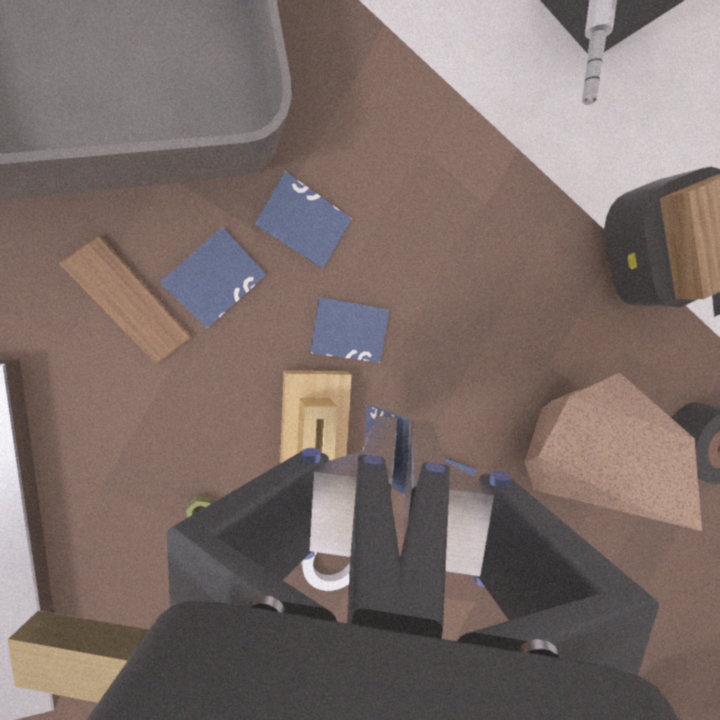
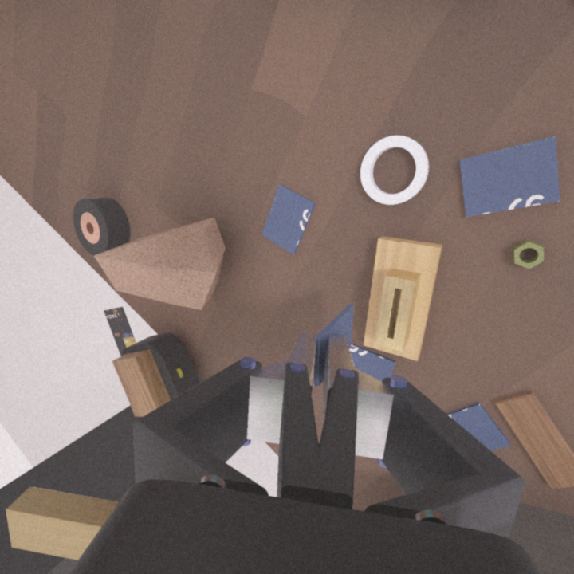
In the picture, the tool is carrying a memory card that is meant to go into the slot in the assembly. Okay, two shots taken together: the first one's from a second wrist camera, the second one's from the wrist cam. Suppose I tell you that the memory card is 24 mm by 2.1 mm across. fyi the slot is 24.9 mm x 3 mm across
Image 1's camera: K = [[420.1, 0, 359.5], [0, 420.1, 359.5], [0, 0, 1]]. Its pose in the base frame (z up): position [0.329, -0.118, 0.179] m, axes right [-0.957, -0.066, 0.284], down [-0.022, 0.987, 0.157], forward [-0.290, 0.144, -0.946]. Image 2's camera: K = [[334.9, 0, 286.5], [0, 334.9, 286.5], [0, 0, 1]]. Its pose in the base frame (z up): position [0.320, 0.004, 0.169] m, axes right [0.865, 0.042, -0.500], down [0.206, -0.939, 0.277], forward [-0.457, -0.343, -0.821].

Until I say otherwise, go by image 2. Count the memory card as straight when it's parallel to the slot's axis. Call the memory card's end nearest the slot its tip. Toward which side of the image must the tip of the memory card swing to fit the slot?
Left
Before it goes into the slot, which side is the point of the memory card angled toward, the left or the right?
It's angled toward the right.
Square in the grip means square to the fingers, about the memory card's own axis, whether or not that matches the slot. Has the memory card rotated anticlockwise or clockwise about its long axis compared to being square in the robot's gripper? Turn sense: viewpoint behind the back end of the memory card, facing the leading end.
Anticlockwise
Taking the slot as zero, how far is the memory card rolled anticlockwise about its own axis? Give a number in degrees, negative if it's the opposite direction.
0
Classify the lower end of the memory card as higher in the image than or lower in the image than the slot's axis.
Lower
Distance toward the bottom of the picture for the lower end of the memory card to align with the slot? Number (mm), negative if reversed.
-7
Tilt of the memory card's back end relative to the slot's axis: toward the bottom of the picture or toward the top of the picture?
Down
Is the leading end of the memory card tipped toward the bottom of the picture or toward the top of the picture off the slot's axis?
Up
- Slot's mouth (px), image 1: (318, 449)
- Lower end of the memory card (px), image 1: (367, 435)
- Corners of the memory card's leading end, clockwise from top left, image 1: (365, 404), (371, 404), (369, 466), (364, 466)
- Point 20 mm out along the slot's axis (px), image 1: (329, 469)
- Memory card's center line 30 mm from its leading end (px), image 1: (402, 454)
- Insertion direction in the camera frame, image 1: [-0.28, -0.16, 0.95]
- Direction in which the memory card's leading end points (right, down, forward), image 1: [-0.36, -0.04, 0.93]
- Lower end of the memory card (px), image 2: (350, 326)
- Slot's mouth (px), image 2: (393, 314)
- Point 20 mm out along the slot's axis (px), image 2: (382, 331)
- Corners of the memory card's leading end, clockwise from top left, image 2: (349, 303), (354, 304), (350, 348), (346, 346)
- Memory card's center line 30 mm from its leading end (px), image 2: (318, 360)
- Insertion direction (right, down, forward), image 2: [0.50, -0.28, 0.82]
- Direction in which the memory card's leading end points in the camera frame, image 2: [0.56, -0.37, 0.74]
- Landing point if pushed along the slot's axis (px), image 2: (355, 320)
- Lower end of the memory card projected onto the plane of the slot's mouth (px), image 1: (361, 429)
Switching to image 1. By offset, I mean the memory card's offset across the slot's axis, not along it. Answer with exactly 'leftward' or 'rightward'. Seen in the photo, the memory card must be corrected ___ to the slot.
leftward
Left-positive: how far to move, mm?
18 mm
